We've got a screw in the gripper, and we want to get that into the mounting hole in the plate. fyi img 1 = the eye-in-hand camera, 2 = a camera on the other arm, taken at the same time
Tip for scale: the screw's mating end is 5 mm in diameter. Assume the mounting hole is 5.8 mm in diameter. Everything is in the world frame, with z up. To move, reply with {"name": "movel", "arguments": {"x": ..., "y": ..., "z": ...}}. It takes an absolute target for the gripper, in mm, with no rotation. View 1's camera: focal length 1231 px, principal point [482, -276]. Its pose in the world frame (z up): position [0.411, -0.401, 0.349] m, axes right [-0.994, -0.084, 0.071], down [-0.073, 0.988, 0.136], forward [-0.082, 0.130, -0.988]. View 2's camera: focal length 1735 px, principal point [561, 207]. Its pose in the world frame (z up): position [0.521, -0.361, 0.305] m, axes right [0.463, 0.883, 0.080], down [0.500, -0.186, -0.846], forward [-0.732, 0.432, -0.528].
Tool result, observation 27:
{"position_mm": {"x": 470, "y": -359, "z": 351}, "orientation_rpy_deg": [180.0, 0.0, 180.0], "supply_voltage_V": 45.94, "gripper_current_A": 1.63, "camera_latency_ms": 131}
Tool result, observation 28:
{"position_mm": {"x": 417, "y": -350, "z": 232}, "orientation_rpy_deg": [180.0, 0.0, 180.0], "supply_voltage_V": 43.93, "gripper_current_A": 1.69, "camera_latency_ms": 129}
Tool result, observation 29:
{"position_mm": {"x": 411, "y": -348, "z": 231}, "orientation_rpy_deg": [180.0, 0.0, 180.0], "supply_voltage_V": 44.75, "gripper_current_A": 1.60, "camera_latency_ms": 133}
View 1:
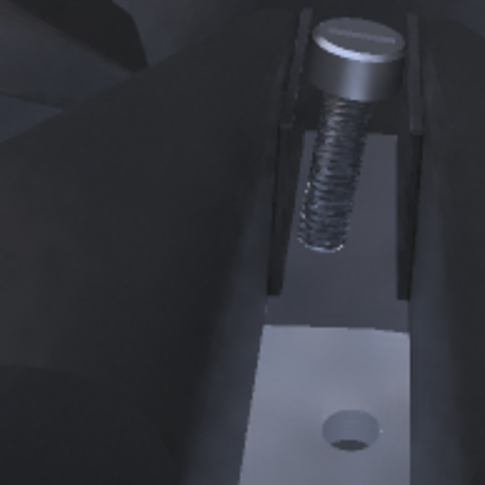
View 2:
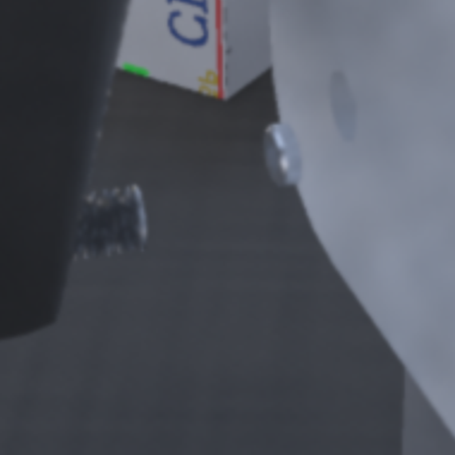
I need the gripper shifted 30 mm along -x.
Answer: {"name": "movel", "arguments": {"x": 381, "y": -348, "z": 231}}
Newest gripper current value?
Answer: 1.60 A
